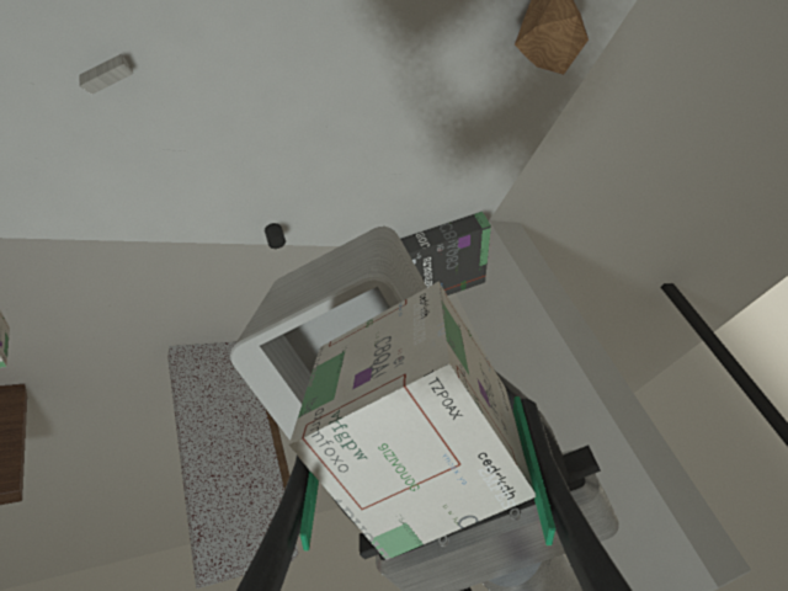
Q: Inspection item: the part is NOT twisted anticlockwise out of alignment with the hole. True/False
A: False
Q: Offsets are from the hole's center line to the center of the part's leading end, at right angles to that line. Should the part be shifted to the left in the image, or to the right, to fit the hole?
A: It should be shifted to the left.
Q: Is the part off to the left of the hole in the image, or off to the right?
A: It's off to the right.
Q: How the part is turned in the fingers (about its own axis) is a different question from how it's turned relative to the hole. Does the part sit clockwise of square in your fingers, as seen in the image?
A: No
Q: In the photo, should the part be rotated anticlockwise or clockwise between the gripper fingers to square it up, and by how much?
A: It should be rotated 29° clockwise between the fingers.
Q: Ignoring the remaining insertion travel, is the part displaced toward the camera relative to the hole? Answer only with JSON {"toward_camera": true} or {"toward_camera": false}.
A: {"toward_camera": true}
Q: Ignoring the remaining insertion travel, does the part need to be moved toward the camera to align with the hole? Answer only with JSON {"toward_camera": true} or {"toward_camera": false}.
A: {"toward_camera": false}
